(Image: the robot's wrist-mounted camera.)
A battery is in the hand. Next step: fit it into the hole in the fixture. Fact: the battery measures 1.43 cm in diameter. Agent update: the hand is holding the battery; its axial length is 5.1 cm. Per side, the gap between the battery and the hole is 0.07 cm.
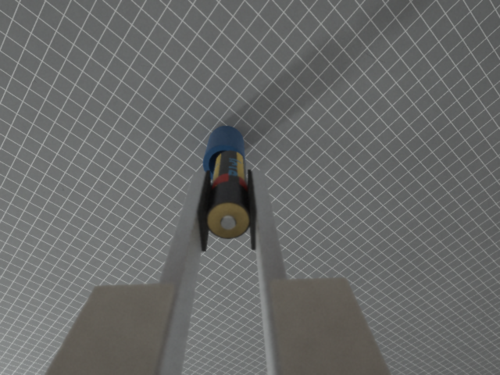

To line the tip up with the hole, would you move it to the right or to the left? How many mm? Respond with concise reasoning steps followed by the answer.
Tip at [230, 164], hole at [224, 165]
Gap along the axis ≈ 7.1 mm
Pushed straight in, it lands at [230, 158]
Its miss has a component of 6.0 px to the right
Scale that way ≈ 1.99 px/mm
Offset = 6.0 / 1.99 = 3.0 mm
Final answer: left, 3.0 mm
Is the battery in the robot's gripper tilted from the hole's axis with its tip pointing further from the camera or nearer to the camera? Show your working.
If it were straight, the battery would be seen about 24° from end-on
It's seen about 21° from end-on
Its rear end leans 24 - 21 = 3° nearer to the camera, so its tip points further from the camera
Final answer: further
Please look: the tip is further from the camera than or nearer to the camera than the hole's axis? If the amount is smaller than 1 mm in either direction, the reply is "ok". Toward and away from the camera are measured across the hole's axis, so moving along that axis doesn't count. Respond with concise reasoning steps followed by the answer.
Tip at [230, 164], hole at [224, 165]
Gap along the axis ≈ 7.1 mm
Pushed straight in, it lands at [230, 158]
Its miss has a component of 6.7 px nearer to the camera
Scale that way ≈ 1.84 px/mm
Offset = 6.7 / 1.84 = 3.6 mm
Final answer: nearer
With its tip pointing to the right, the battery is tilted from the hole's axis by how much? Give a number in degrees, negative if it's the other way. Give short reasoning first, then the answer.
Tip at [230, 164]
50 mm back along its center line: [228, 221]
If it were straight, that would be at [227, 227]
The difference has a component of 0.1 px to the right
At about 3.17 px/mm, that's 0.1 / 3.17 = 0.0 mm
Its rear end leans asin(0.0 / 50) = 0° that way
Final answer: 0
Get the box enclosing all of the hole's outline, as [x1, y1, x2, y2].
[208, 150, 239, 179]
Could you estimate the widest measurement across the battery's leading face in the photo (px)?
30 px
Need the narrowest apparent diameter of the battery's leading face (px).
28 px
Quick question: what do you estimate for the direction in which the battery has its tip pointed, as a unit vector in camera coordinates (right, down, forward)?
[-0.04, -0.44, 0.90]
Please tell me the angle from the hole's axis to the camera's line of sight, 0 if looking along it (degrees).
24 degrees
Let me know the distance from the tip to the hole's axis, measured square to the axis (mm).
4.7 mm
